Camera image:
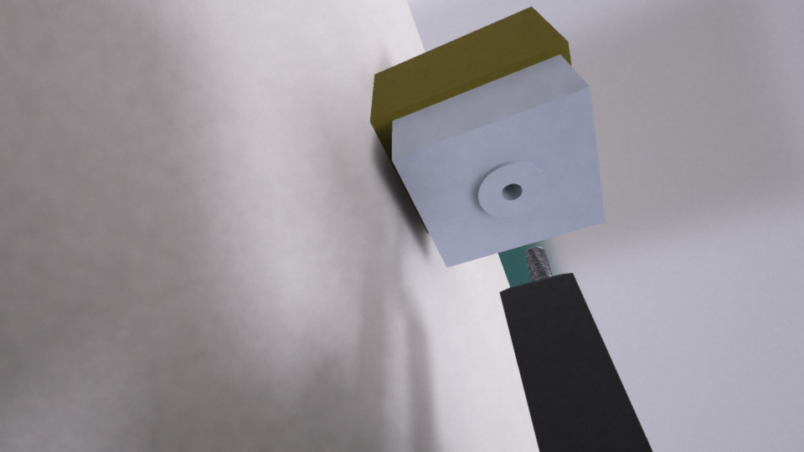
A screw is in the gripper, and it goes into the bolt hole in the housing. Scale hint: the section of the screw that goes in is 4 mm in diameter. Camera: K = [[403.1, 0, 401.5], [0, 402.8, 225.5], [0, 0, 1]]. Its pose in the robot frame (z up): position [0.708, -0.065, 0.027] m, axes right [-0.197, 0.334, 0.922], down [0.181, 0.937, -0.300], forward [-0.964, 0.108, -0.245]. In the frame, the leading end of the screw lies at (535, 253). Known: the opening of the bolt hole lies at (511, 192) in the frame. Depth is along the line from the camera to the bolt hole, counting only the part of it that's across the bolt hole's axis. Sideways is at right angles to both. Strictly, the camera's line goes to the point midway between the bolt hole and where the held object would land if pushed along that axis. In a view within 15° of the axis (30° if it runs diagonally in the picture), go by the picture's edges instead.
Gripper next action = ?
Swing the screw's tail end 4° to the right and 8° further from the camera, pivoting on its tip. Shift the screw 3 mm further from the camera. Then slide it straight in.
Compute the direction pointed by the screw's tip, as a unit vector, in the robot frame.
[-0.90, -0.43, 0.07]
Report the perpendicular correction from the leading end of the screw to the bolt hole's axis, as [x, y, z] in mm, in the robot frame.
[-1.4, 2.2, 0.0]
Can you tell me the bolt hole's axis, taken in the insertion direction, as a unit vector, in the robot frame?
[-0.84, -0.54, 0.00]
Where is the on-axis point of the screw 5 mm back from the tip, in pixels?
(539, 269)
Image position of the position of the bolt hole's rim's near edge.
(509, 184)
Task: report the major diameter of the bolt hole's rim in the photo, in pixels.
21
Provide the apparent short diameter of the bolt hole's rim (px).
16
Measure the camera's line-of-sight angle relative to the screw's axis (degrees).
41
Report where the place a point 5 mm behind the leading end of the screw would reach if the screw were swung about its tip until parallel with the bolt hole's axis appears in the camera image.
(542, 271)
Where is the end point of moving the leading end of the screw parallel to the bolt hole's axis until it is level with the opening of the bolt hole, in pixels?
(509, 184)
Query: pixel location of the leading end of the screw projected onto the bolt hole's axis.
(537, 261)
